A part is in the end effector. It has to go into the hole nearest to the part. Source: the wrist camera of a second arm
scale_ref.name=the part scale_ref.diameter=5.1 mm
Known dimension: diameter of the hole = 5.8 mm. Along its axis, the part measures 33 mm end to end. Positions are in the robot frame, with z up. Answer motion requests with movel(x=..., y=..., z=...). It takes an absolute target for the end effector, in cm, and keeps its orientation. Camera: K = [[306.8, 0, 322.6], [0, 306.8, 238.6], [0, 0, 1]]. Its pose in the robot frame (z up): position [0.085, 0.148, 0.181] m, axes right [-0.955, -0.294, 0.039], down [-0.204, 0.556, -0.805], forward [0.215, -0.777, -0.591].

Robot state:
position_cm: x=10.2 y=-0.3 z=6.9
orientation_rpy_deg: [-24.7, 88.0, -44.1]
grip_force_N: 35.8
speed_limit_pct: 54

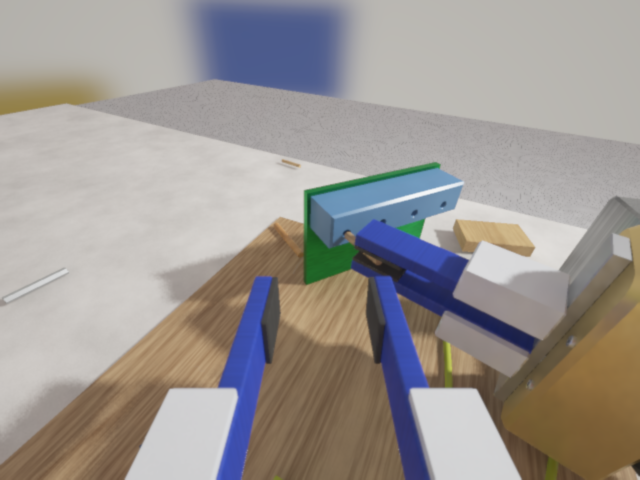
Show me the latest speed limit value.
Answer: 54%
